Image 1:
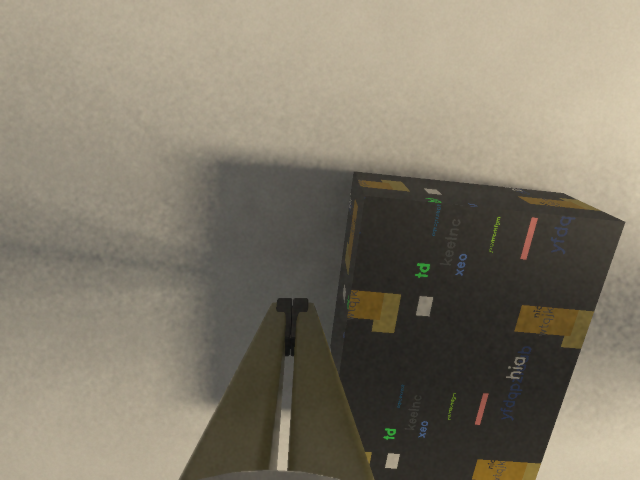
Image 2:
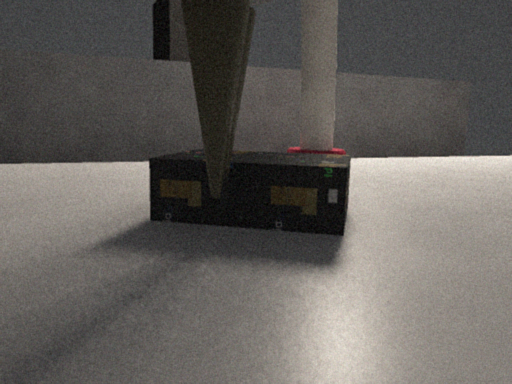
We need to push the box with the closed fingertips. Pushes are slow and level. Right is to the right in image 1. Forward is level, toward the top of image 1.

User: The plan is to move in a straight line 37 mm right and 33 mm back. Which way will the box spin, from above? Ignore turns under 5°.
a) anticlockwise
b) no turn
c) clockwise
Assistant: a

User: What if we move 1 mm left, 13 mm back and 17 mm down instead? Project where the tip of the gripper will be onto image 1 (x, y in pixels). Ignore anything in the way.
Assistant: (291, 314)

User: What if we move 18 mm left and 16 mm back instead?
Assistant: (250, 340)

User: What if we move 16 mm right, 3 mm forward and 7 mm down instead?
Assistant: (332, 292)
